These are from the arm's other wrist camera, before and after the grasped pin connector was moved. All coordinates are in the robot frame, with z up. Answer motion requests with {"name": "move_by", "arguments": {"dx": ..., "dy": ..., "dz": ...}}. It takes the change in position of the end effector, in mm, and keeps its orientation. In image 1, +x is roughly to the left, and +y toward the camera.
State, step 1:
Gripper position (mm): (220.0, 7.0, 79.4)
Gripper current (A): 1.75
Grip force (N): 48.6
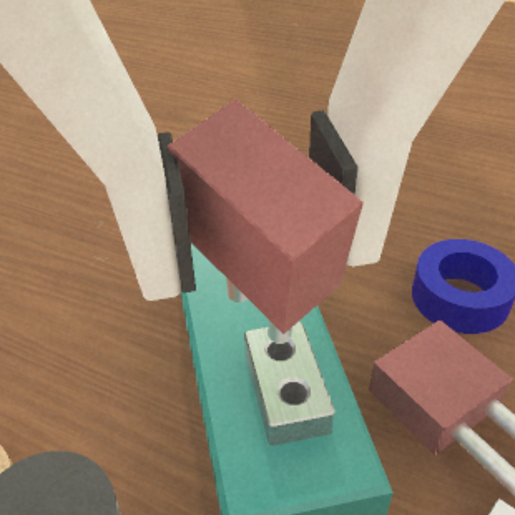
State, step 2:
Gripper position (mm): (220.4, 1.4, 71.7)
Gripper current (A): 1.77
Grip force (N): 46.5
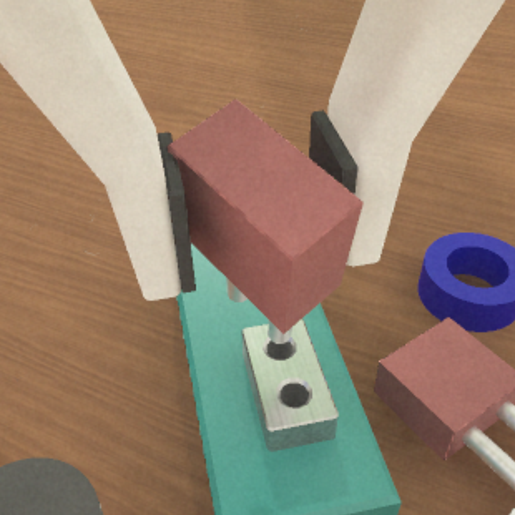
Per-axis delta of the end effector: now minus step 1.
(0.4, -5.6, -7.7)
